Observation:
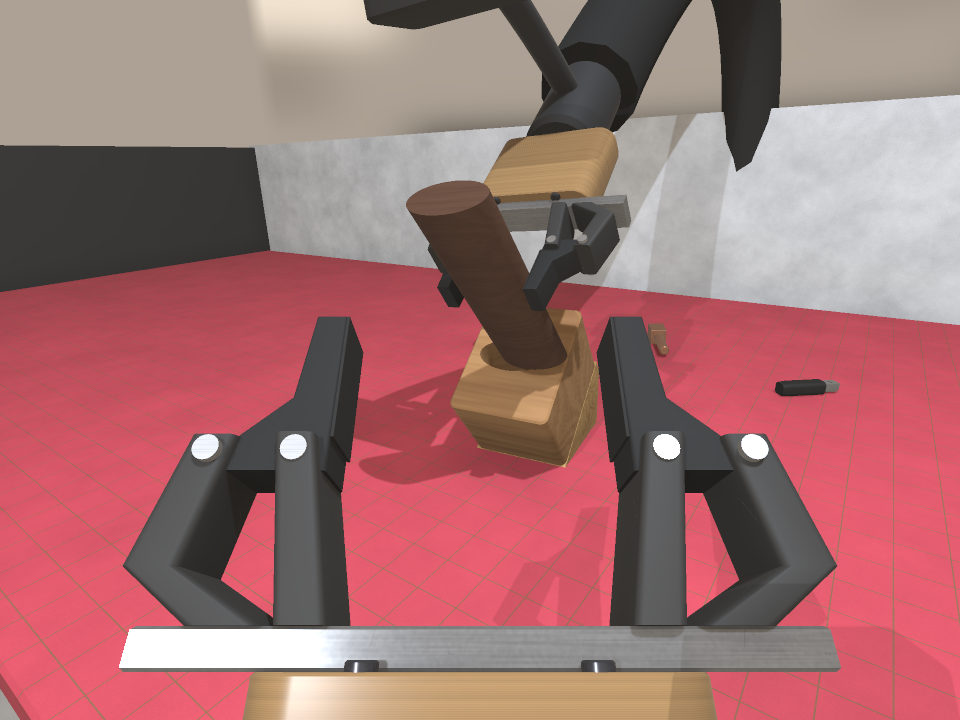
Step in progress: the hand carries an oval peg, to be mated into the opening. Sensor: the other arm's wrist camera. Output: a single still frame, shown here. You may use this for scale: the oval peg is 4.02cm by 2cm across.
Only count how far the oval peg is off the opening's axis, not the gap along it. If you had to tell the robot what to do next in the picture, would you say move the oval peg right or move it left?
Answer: I'd say move it left.
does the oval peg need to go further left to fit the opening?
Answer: yes
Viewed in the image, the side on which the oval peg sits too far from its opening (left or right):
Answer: Right
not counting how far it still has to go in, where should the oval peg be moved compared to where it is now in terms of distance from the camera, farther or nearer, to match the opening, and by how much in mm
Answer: farther, 13 mm
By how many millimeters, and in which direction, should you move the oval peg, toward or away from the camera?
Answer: 13 mm away from the camera
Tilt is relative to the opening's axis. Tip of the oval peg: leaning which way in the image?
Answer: Right
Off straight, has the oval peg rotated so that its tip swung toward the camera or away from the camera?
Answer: Toward the camera
